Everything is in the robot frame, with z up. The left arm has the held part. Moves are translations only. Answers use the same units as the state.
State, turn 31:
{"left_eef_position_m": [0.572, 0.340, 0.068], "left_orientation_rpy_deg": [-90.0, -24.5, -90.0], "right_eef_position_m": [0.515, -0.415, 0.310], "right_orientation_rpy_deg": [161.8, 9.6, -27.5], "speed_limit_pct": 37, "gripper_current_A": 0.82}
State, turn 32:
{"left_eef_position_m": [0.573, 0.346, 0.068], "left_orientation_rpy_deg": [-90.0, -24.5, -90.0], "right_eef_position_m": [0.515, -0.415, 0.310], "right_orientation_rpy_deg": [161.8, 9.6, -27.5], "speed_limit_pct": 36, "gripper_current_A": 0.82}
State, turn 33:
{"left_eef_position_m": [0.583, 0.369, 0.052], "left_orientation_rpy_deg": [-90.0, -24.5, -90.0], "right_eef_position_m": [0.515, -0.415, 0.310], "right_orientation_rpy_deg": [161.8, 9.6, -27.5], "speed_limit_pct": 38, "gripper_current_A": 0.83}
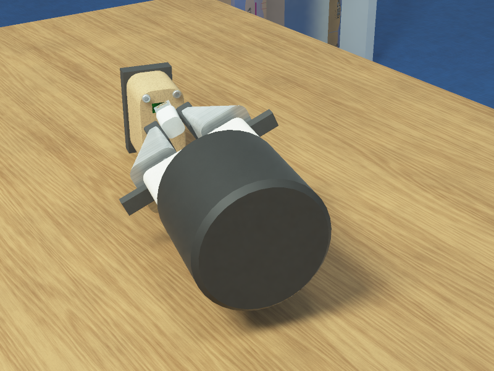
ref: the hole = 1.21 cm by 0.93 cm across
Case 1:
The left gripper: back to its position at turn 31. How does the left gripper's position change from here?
[-0.011, -0.029, 0.016]

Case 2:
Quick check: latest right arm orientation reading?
[161.8, 9.6, -27.5]
